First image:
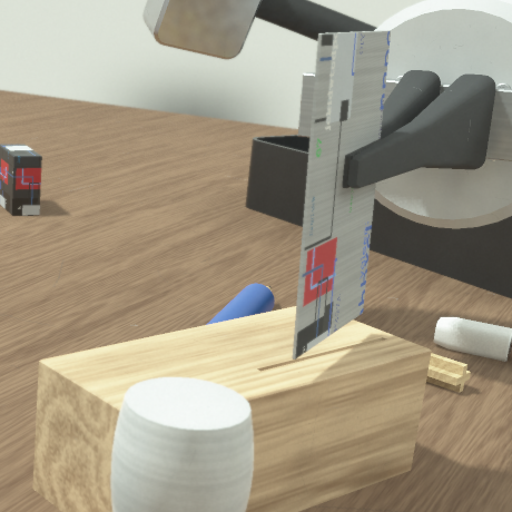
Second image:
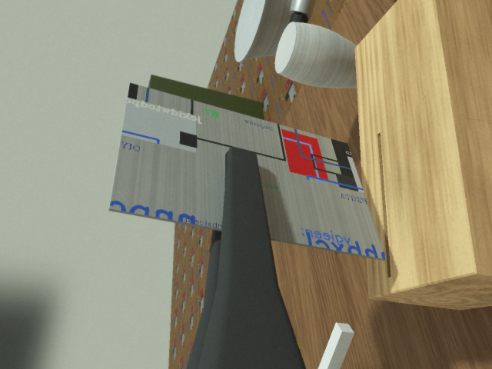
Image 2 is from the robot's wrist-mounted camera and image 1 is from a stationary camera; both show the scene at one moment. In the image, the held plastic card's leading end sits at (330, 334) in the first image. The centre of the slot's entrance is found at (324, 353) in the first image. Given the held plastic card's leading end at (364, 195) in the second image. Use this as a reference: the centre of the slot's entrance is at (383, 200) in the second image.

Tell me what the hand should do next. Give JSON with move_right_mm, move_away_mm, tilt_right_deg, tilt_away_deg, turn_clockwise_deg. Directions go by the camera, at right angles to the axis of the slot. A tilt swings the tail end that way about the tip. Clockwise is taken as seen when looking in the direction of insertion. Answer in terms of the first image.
{"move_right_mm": -0.7, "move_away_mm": 2.1, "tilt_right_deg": 3, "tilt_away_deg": -1, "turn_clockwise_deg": 20}
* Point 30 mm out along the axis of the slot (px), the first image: (338, 256)
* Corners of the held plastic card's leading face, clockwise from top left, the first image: (294, 358), (358, 313), (361, 314), (297, 358)
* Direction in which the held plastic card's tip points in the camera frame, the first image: [-0.01, 0.96, 0.26]
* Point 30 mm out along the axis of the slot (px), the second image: (308, 185)
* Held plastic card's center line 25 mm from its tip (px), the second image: (303, 181)
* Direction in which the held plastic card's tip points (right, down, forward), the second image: [0.92, 0.21, 0.33]
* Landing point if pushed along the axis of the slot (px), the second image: (380, 198)
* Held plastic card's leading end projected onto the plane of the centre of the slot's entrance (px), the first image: (327, 356)
